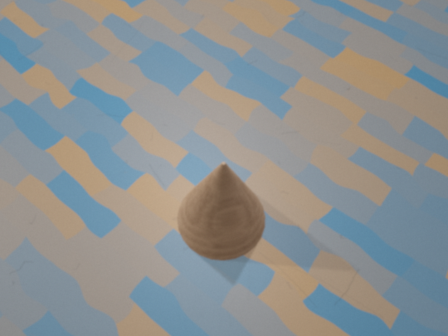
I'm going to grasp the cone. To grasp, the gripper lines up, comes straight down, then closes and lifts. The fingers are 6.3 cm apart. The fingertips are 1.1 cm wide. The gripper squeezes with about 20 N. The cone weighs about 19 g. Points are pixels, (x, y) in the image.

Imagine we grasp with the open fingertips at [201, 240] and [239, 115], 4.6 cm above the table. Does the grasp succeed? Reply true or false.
true
